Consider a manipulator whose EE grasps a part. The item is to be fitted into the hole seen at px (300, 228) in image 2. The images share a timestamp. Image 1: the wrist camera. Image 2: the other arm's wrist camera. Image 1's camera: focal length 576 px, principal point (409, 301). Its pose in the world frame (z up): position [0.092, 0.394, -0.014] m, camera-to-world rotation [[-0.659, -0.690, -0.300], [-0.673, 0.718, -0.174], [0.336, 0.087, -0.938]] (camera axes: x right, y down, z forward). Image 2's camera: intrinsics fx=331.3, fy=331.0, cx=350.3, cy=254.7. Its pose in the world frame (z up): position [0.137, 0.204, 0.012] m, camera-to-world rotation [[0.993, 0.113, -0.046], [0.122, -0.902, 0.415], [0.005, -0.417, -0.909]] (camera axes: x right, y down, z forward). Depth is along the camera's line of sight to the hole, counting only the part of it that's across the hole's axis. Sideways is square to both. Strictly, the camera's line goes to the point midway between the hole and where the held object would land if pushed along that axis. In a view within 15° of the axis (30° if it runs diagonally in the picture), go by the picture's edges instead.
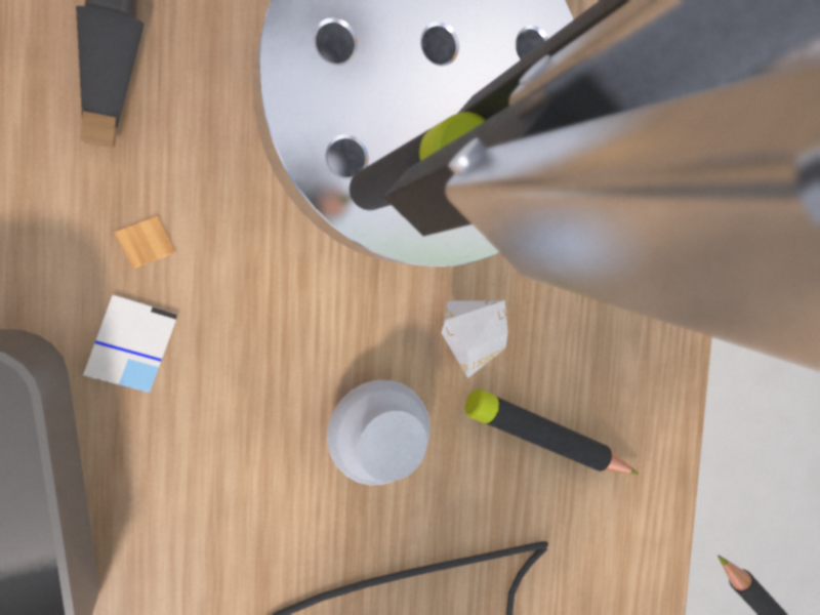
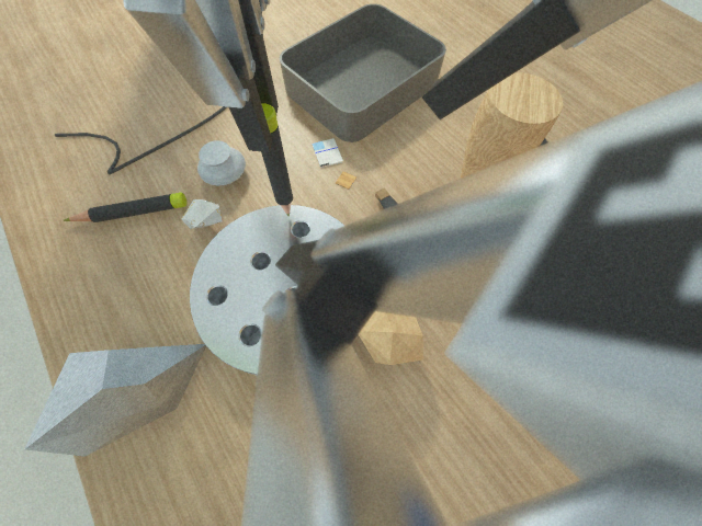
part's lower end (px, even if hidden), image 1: (352, 196)
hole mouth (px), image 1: (347, 157)
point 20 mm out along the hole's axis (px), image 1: (361, 148)
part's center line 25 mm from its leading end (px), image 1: (368, 189)
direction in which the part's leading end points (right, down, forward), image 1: [-0.31, -0.08, 0.95]
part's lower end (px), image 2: (288, 215)
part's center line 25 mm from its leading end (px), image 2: (284, 198)
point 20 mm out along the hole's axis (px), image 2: (297, 216)
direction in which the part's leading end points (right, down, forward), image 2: [-0.03, 0.43, 0.90]
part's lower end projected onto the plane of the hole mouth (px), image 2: (289, 217)
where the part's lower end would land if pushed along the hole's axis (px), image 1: (351, 197)
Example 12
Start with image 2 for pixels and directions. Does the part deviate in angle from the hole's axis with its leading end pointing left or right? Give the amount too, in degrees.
2° left
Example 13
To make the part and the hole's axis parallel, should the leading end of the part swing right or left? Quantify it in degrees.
2° right
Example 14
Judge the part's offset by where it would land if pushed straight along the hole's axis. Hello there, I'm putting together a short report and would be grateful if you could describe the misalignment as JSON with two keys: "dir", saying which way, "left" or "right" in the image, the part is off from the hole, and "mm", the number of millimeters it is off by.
{"dir": "left", "mm": 6.5}
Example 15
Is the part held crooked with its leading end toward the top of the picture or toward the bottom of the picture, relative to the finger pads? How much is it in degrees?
7° down
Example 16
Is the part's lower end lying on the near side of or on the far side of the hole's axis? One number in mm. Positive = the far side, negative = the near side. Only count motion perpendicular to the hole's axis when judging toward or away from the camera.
13.4
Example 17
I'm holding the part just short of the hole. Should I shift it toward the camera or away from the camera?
I should shift it toward the camera.
